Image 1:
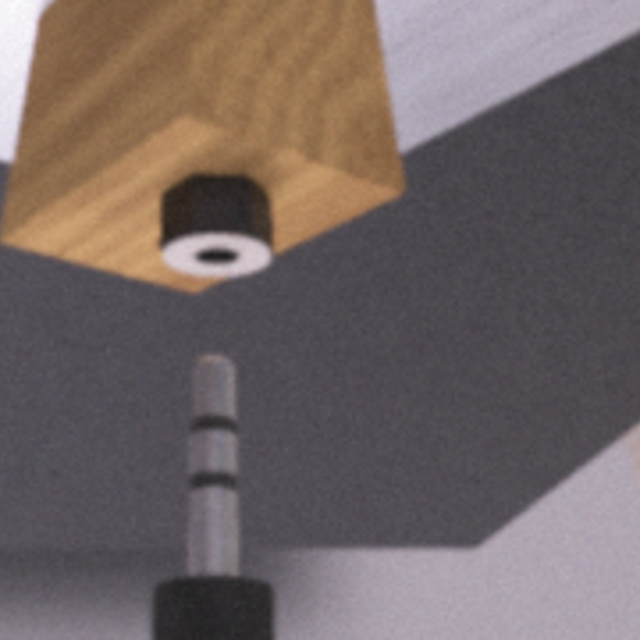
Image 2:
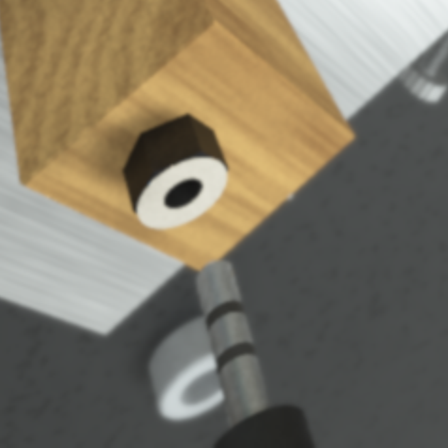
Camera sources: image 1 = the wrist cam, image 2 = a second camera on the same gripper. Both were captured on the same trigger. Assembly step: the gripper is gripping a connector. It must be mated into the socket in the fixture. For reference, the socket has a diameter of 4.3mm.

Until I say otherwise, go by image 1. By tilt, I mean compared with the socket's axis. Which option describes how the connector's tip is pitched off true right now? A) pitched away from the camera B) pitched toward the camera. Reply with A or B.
A

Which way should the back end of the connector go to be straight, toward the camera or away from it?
Away from the camera, by 4°.

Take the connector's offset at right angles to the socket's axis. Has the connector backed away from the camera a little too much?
Yes

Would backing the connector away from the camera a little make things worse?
Yes

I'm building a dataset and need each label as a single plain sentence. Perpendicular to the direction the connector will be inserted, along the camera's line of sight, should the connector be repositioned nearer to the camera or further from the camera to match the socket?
It should be repositioned nearer to the camera.
